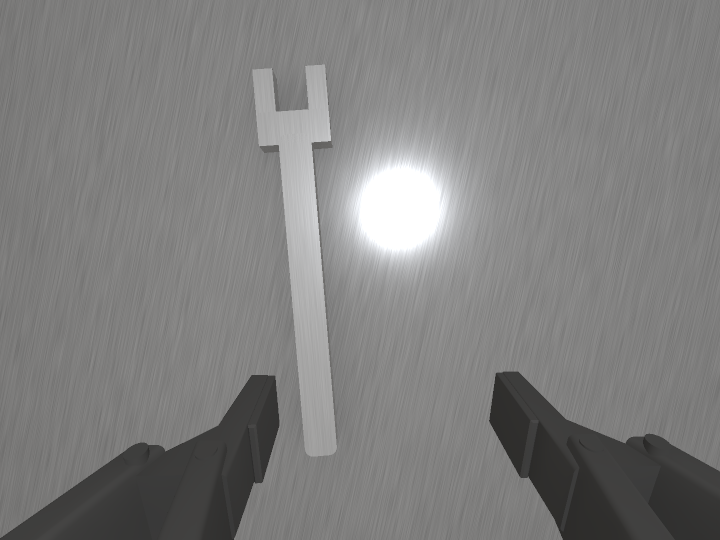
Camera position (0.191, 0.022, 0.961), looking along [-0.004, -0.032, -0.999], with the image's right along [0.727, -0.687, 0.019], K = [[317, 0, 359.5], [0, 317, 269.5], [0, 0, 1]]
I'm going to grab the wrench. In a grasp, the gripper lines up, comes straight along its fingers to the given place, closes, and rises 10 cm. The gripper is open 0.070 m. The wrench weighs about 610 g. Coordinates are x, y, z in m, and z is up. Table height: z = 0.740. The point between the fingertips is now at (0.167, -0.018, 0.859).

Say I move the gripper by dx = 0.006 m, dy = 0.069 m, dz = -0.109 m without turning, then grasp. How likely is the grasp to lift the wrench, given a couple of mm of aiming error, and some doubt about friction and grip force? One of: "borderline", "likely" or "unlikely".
borderline
